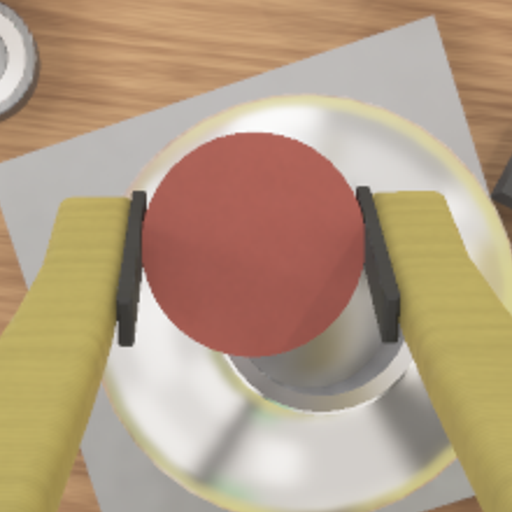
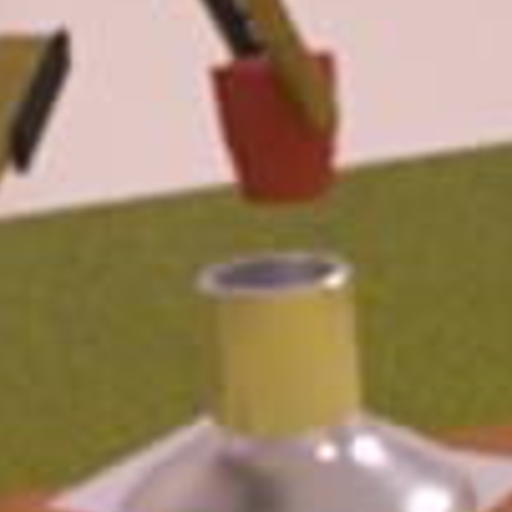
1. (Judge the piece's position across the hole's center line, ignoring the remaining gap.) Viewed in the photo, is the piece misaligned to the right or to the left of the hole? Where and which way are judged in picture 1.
Left
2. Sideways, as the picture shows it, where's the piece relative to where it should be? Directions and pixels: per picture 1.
Too far left
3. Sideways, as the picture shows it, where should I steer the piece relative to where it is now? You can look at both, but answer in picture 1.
Further right
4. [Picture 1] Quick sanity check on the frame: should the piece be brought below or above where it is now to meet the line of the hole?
Below
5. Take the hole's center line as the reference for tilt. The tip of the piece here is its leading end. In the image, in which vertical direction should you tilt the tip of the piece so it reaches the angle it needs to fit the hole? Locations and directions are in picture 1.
Down
